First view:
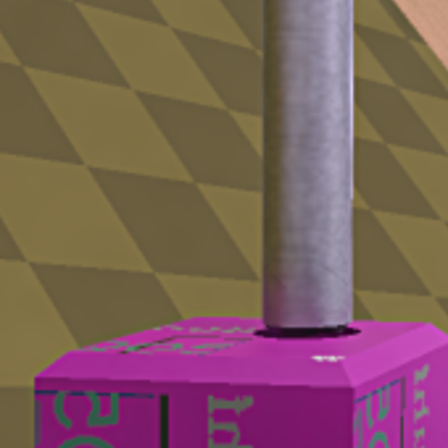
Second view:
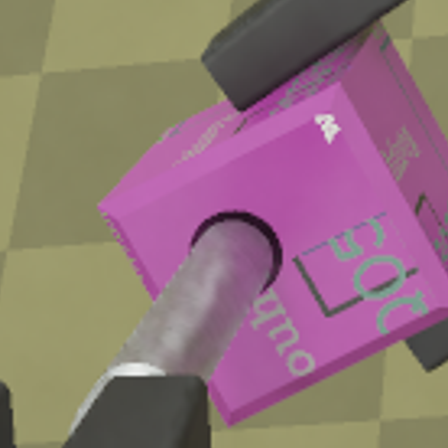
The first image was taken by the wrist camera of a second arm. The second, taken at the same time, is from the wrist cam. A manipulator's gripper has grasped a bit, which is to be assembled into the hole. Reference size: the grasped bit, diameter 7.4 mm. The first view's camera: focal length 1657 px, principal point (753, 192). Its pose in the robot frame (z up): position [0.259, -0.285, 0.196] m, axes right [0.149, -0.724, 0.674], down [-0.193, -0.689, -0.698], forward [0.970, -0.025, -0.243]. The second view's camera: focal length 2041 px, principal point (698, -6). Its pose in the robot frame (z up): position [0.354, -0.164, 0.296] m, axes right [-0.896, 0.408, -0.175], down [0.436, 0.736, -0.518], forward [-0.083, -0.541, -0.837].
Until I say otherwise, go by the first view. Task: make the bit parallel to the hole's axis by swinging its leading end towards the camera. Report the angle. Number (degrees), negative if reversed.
0
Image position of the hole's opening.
(307, 332)
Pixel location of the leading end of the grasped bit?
(307, 330)
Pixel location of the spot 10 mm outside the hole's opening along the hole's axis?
(307, 216)
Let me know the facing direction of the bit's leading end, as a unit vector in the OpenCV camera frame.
[-0.01, 1.00, 0.05]
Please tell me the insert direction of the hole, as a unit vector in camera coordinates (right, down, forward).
[-0.01, 1.00, 0.05]
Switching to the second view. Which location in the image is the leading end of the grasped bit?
(235, 255)
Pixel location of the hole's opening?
(235, 255)
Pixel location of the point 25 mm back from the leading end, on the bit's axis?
(174, 351)
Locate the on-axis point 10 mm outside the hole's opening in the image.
(213, 290)
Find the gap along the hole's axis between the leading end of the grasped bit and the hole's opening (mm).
0.1 mm
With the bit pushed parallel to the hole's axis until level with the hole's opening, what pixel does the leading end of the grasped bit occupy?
(235, 255)
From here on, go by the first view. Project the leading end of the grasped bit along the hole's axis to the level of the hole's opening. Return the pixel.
(307, 332)
